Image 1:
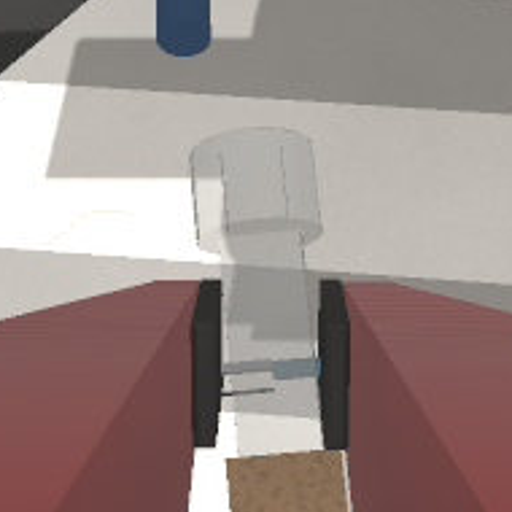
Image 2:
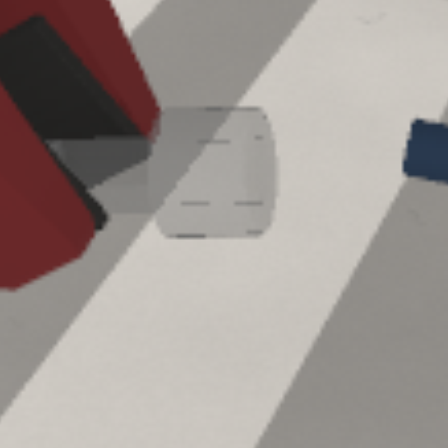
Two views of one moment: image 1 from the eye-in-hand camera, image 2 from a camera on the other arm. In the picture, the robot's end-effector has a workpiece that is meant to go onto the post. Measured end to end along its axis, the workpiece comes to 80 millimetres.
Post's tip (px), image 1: [183, 38]
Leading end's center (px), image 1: [250, 150]
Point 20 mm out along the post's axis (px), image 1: [182, 219]
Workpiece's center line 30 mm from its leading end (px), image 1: [283, 478]
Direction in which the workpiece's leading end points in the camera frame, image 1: [-0.09, -0.97, 0.21]
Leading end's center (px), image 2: [261, 170]
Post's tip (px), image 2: [409, 146]
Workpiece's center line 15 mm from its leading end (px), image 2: [96, 176]
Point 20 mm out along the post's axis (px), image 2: [192, 99]
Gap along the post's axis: 11.8 mm
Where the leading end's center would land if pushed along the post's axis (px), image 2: [393, 199]
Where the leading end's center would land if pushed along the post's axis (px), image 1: [247, 47]
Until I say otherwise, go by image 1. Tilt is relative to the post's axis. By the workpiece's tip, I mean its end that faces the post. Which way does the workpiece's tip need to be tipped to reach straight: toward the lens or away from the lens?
Away from the lens, by 14.2°.
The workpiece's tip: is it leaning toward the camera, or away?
toward
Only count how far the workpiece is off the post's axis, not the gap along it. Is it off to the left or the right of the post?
right
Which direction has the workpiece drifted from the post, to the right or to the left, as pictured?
It has drifted to the right.
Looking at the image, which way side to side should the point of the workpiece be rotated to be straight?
Right
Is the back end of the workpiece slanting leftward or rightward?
It slants rightward.
